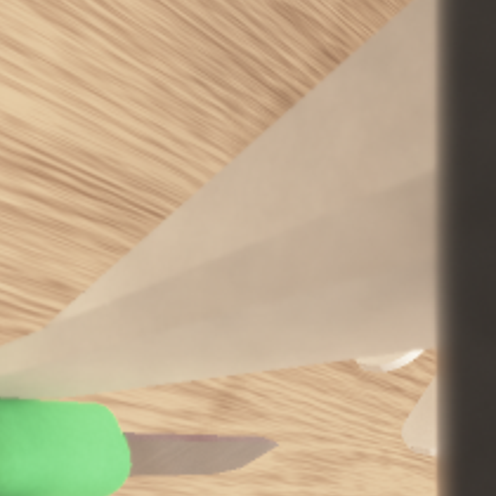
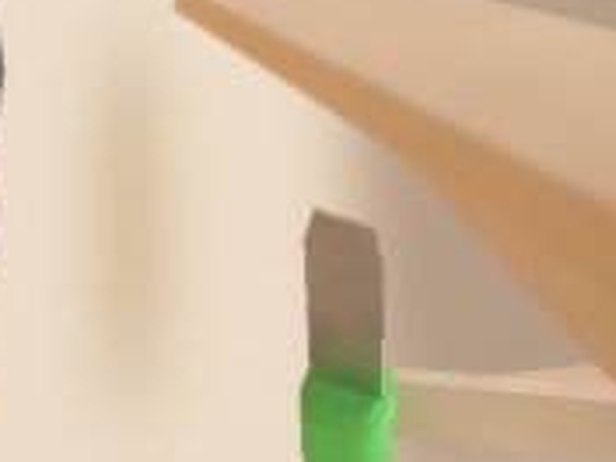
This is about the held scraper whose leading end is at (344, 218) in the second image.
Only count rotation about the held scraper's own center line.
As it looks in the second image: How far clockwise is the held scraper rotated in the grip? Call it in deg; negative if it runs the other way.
28
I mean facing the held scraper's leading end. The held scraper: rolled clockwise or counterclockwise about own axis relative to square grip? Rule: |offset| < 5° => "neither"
clockwise
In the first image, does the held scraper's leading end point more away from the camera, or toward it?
away
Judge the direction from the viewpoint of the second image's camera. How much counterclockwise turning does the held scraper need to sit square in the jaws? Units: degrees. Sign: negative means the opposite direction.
28
